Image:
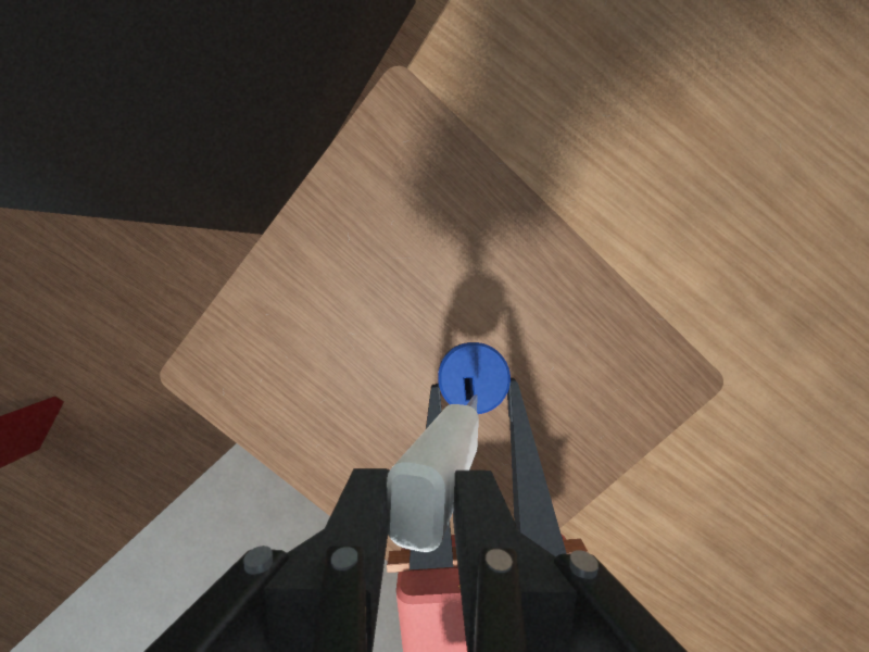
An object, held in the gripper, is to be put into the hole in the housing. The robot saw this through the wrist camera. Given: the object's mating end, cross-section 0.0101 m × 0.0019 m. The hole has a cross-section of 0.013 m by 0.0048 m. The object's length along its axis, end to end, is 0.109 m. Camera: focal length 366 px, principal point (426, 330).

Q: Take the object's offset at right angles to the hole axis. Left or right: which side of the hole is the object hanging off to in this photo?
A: right

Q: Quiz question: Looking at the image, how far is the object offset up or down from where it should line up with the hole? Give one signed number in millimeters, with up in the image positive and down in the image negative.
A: -4.1 mm

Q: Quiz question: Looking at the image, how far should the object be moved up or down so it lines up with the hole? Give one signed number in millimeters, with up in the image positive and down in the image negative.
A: +4.1 mm

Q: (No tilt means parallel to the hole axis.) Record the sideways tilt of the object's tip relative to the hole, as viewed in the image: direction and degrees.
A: Right, 13°

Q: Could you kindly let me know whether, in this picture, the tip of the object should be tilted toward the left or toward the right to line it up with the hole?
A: The tip should be tilted toward the left.

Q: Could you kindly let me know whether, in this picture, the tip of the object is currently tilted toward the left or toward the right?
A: The tip is tilted toward the right.

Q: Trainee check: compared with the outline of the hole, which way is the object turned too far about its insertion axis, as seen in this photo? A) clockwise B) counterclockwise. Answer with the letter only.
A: A

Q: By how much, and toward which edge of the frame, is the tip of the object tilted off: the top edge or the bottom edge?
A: 5° toward the top edge
